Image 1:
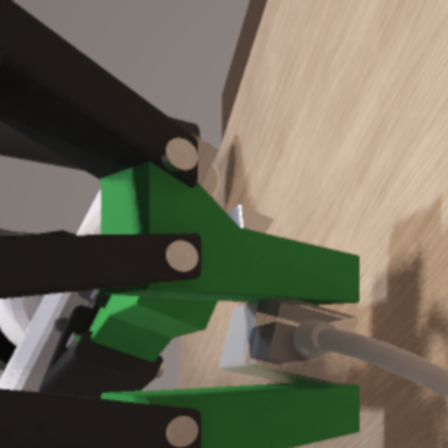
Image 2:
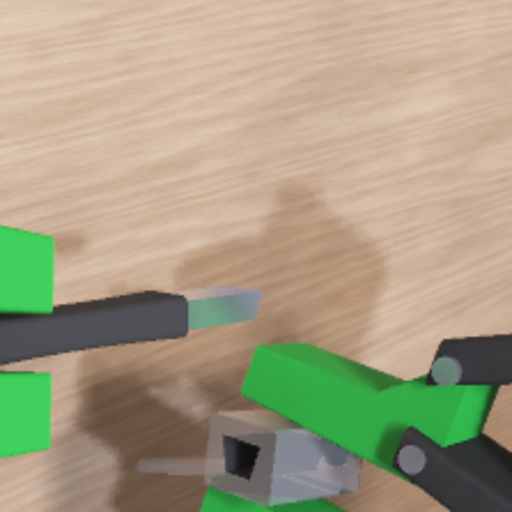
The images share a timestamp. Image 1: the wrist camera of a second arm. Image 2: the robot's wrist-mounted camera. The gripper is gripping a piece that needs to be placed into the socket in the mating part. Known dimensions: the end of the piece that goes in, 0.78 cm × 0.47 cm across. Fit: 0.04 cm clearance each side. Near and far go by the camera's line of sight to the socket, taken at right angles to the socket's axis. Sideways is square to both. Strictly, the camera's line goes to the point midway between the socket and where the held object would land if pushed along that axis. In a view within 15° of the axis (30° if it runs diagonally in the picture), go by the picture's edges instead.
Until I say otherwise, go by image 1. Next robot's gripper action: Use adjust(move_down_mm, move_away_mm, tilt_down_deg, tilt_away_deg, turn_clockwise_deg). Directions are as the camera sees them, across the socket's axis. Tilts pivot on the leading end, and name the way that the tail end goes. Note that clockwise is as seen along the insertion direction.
adjust(24.6, -12.7, -2, 8, 1)

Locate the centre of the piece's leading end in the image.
(255,221)

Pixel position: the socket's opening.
(268,347)

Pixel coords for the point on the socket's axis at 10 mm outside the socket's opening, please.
(253,349)

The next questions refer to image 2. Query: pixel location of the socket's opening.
(239,458)

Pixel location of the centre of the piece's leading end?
(244,302)

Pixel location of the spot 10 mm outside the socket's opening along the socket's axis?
(193,463)

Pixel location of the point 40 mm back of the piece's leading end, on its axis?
(26,333)

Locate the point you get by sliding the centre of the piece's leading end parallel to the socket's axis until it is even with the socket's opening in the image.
(283,304)

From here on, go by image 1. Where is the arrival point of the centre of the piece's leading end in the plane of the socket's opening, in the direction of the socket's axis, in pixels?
(268,213)

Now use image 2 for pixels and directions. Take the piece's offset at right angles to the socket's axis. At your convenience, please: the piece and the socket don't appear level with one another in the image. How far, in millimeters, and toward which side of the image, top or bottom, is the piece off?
Toward the top, 25.2 mm

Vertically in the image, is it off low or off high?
High
